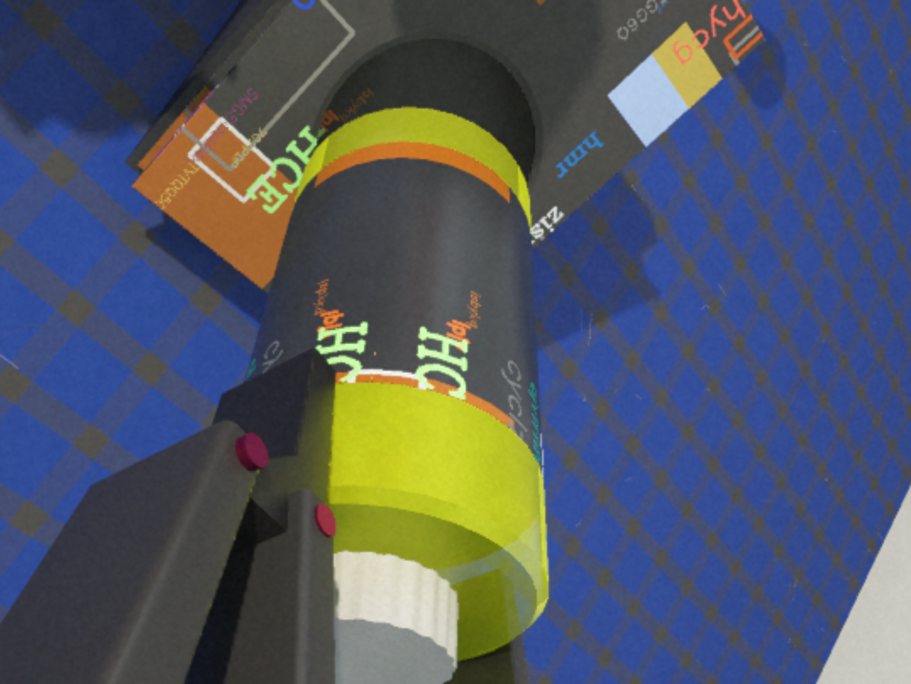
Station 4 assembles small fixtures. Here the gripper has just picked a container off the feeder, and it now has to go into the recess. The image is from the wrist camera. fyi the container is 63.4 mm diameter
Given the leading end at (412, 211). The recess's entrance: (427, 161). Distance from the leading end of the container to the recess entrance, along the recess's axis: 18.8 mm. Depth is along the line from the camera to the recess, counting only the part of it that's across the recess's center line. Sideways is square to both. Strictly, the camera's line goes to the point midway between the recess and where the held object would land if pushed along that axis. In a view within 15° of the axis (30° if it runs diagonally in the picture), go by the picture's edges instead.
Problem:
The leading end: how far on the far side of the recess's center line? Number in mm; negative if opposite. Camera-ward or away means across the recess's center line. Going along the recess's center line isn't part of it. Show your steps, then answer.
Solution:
Leading end at (412, 211), recess at (427, 161)
Gap along the axis ≈ 18.8 mm
Pushed straight in, it lands at (400, 188)
Its miss has a component of 8.8 px to the far side
Scale that way ≈ 3.25 px/mm
Offset = 8.8 / 3.25 = 2.7 mm
=> 2.7
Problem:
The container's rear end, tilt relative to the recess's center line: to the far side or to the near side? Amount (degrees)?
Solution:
5° to the far side
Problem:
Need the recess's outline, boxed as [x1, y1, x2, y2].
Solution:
[316, 40, 536, 264]
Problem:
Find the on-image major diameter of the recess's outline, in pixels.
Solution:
232
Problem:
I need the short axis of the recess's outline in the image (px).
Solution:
212
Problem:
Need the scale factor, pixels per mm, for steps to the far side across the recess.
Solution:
3.3
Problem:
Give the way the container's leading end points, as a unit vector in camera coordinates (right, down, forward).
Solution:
[0.09, -0.75, 0.65]
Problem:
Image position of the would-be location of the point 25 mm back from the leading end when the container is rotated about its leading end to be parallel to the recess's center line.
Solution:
(431, 248)
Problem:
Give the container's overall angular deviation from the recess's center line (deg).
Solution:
20
